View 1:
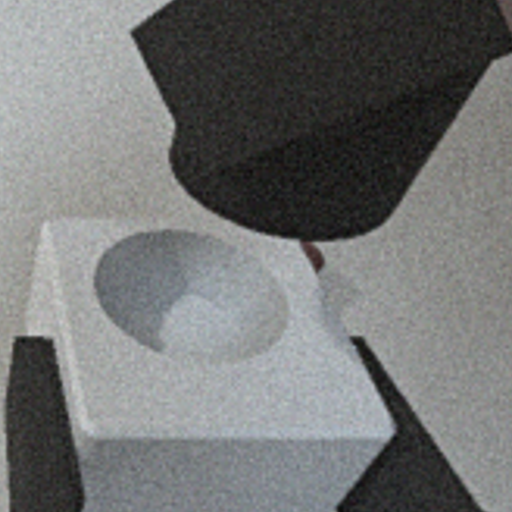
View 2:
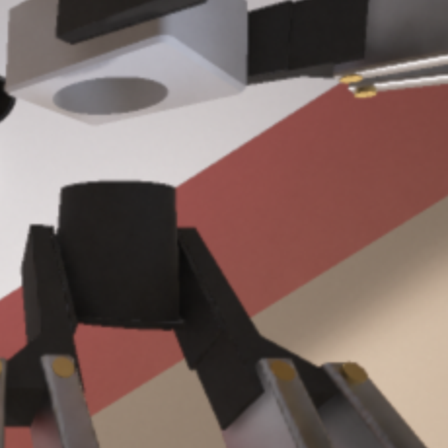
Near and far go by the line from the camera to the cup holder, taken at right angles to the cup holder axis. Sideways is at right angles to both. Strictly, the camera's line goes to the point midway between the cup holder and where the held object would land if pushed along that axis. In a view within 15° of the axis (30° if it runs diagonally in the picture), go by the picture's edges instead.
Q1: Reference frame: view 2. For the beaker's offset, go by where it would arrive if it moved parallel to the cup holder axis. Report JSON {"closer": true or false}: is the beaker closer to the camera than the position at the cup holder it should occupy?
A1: {"closer": true}
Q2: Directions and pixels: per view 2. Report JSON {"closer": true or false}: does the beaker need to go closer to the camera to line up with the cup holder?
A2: {"closer": false}
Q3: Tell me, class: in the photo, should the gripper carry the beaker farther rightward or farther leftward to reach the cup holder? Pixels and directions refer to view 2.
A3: It should carry it farther leftward.
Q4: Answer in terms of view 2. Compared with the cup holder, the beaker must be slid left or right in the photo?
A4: Left
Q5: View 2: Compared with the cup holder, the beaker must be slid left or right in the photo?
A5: Left
